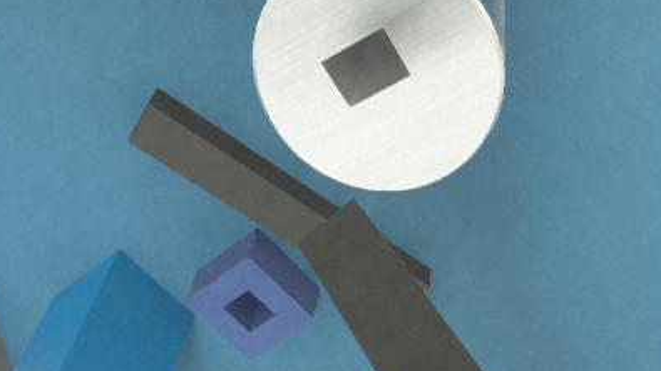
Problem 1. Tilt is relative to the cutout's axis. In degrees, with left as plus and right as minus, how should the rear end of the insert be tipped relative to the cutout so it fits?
+25°

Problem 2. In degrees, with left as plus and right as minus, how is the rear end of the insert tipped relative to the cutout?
-25°

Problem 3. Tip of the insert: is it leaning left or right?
Left.

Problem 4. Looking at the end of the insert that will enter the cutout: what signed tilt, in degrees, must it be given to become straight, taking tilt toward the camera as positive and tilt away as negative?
9°

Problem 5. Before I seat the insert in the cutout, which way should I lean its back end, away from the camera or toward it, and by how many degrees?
Away from the camera, by 9 degrees.

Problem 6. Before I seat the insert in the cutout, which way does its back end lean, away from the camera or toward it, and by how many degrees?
Toward the camera, by 9 degrees.

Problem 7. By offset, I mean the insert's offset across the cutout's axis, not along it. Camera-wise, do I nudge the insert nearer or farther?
nearer
